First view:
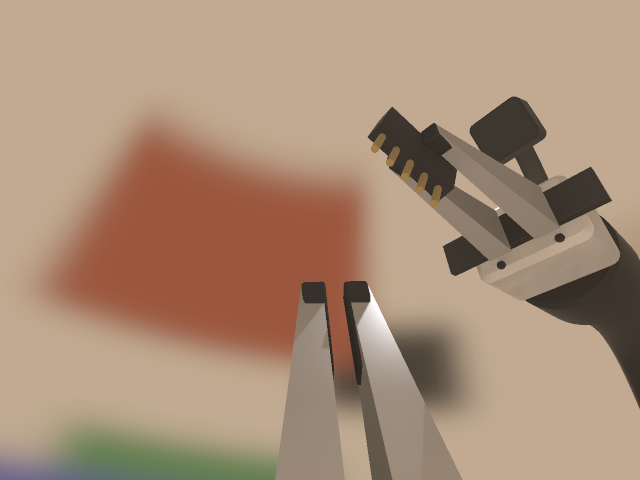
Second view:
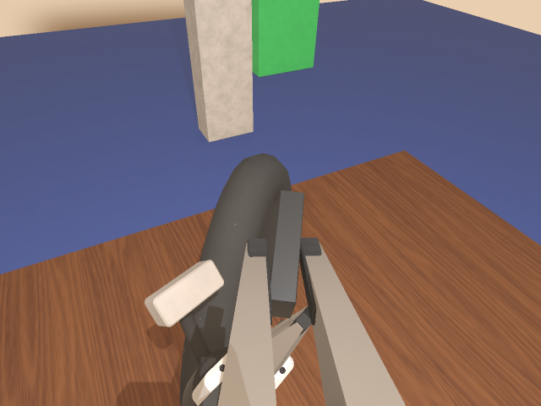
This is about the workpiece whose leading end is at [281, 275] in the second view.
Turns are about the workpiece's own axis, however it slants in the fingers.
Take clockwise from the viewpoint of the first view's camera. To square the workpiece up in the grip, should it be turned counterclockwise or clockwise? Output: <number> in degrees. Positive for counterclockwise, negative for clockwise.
-8
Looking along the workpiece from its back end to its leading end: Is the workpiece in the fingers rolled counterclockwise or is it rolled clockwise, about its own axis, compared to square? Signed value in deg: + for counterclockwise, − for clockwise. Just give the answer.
-8
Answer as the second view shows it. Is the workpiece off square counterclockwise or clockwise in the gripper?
clockwise
